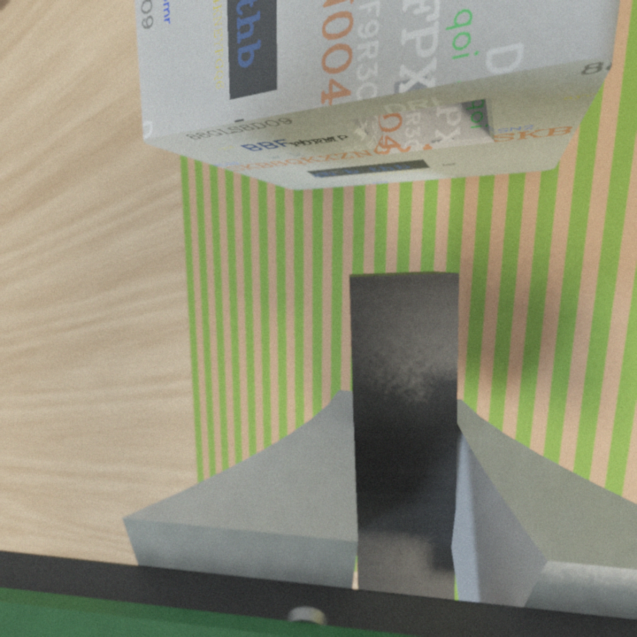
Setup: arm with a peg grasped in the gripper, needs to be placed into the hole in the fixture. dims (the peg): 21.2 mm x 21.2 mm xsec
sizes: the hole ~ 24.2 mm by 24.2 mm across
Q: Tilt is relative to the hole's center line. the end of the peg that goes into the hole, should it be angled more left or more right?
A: right
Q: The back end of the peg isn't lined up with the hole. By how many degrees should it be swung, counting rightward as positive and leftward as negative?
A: -3.0°
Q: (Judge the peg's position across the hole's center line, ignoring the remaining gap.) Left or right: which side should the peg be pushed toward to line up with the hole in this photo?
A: right
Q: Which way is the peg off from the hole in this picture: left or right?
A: left
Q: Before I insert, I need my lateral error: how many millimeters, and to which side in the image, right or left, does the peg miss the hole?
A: 4 mm, left
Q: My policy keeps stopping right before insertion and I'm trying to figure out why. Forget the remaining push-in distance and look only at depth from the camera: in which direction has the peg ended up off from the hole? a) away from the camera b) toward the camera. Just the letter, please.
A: a
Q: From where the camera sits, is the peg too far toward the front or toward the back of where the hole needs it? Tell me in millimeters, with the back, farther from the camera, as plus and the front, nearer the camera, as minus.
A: +1 mm
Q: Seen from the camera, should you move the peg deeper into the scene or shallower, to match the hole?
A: Shallower
